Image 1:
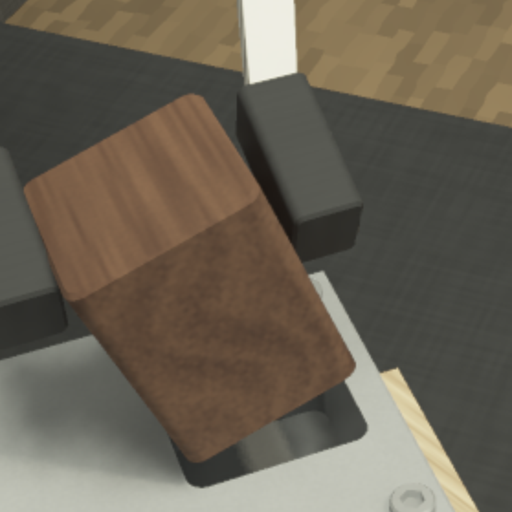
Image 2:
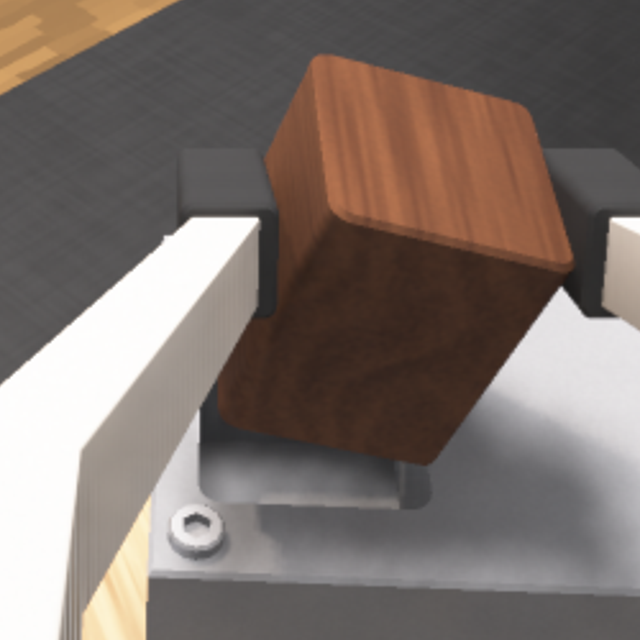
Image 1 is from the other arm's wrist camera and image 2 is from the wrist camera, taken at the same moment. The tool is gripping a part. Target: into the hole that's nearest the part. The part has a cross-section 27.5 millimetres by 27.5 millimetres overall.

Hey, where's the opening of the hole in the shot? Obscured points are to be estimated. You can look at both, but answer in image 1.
(254, 400)

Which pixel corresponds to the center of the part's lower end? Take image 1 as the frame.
(246, 364)

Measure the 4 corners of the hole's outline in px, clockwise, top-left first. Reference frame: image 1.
(140, 366), (311, 317), (373, 435), (190, 492)

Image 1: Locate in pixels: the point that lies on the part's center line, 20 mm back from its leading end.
(187, 271)

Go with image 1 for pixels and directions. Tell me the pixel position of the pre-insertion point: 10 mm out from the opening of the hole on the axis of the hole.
(246, 353)

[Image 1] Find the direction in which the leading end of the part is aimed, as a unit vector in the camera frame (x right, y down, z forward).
[0.27, 0.57, 0.78]

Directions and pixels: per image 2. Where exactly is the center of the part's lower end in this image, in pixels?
(319, 360)

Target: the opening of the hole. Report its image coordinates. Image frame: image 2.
(310, 417)

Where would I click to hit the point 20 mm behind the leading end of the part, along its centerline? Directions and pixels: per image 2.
(383, 250)

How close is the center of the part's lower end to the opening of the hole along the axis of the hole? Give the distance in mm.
9 mm

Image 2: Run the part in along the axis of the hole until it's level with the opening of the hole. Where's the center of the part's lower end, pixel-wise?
(313, 409)

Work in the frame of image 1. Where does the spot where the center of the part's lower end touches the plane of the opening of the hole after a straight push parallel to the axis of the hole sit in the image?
(254, 406)

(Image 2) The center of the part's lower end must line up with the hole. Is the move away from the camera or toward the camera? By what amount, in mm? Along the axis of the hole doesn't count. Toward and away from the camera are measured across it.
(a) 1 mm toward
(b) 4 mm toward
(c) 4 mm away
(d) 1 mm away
a

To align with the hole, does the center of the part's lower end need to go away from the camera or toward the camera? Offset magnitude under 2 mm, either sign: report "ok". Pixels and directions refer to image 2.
ok

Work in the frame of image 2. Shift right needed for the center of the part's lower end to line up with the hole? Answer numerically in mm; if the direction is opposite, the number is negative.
0

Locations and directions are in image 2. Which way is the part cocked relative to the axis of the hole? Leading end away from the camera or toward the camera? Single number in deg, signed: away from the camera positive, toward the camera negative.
1

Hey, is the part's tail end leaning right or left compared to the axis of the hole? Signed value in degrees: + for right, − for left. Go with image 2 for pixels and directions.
17

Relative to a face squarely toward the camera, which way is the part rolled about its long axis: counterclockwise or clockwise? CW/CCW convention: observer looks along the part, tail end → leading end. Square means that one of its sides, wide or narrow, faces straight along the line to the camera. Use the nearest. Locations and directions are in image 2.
Counterclockwise
